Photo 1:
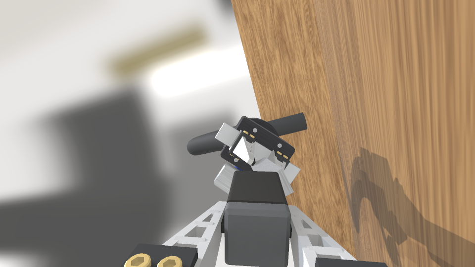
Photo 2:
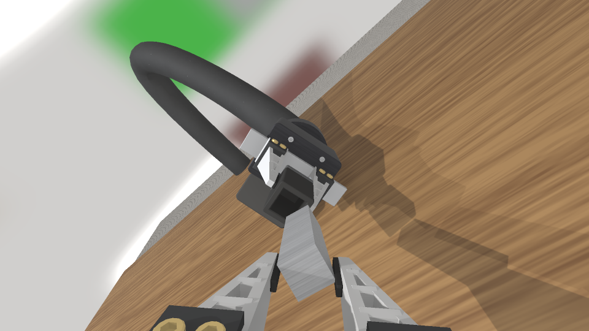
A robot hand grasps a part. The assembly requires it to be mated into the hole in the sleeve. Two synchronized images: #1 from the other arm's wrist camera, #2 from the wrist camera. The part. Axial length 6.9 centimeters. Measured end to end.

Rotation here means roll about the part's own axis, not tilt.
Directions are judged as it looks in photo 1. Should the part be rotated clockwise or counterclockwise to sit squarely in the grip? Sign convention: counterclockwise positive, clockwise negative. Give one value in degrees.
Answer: 32
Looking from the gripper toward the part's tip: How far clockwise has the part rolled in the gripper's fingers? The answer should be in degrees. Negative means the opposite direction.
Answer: -32
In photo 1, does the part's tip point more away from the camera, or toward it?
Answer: Toward
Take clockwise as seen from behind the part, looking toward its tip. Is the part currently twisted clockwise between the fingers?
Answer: No
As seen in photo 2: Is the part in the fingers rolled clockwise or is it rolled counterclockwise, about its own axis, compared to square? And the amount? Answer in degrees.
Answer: Counterclockwise, 32°
